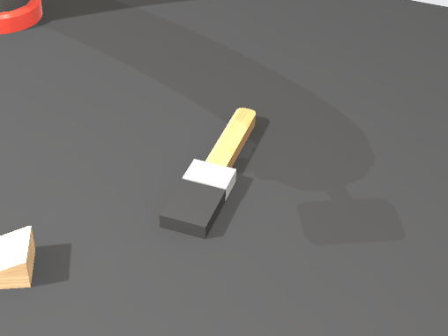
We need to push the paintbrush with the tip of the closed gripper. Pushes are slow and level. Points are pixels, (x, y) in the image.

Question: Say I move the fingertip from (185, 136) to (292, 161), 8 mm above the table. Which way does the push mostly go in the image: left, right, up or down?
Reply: right

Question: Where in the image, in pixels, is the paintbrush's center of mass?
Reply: (213, 172)

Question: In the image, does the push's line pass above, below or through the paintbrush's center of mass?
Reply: Above it

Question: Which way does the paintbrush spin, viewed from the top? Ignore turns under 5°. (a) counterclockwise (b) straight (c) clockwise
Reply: c
